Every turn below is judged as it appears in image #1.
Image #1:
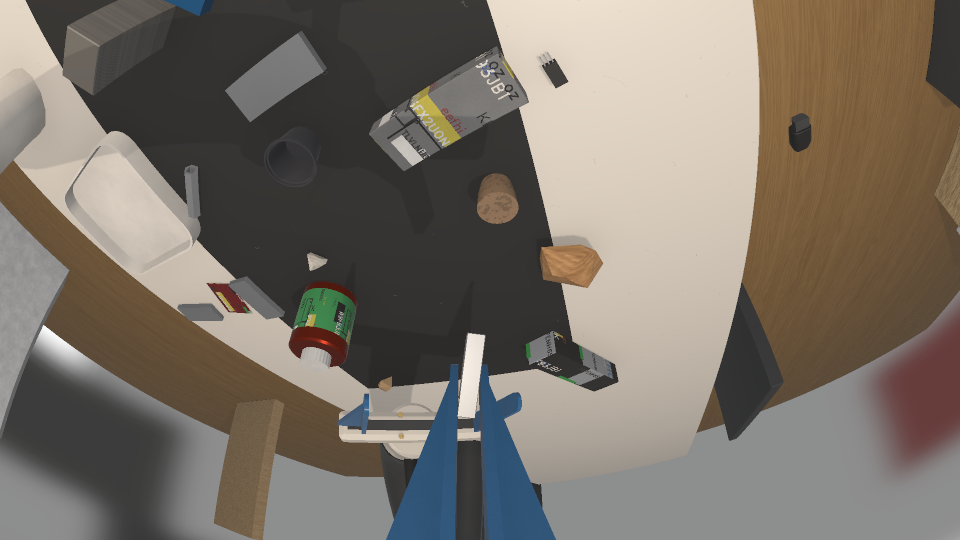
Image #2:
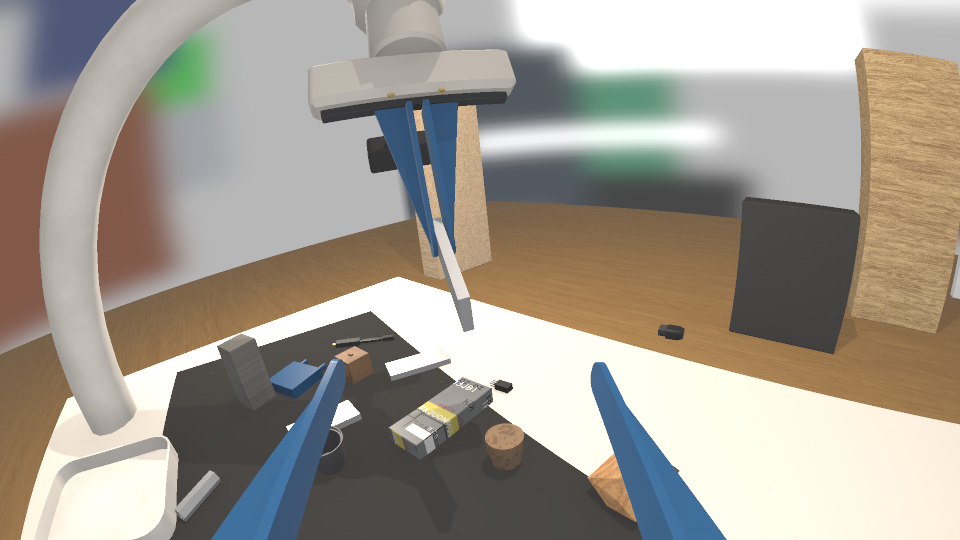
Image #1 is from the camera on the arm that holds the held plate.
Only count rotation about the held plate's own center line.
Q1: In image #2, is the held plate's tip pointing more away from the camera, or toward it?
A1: toward
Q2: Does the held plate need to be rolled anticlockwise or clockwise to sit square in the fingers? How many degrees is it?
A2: anticlockwise, 7 deg
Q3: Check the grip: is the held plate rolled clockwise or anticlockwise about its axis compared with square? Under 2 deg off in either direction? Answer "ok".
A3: clockwise
